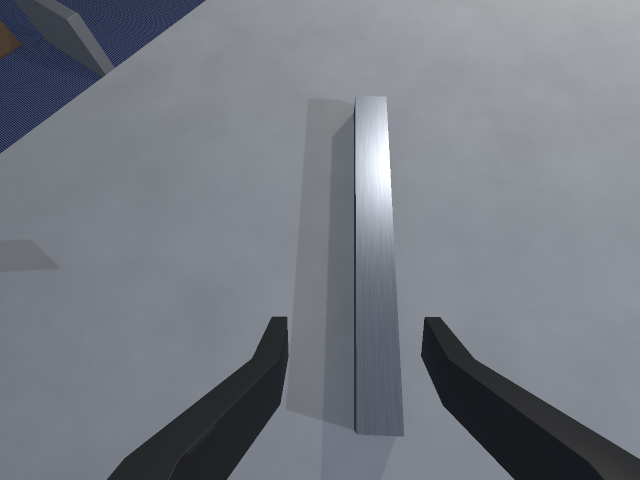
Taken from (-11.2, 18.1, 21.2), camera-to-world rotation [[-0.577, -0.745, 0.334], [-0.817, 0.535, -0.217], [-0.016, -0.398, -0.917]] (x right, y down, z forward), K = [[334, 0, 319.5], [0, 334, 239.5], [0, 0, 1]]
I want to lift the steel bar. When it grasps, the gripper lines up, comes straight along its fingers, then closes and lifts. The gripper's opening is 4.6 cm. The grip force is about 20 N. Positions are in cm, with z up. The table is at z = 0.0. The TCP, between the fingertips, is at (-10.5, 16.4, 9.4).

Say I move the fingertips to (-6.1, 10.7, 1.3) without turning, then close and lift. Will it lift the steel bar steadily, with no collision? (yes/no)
yes

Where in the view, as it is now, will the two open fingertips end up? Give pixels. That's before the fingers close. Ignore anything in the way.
(337, 242) and (408, 242)

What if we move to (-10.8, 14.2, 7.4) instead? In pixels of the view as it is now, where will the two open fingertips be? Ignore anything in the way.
(342, 316) and (454, 316)

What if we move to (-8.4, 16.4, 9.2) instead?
(256, 287) and (380, 287)

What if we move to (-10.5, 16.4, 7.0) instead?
(294, 344) and (406, 344)

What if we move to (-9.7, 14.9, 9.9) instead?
(309, 288) and (442, 288)

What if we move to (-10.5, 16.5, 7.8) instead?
(290, 343) and (409, 344)

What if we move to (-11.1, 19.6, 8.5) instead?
(222, 410) and (356, 410)

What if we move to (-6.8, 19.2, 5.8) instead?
(201, 316) and (301, 316)

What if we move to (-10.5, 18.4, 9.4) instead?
(237, 372) and (377, 373)
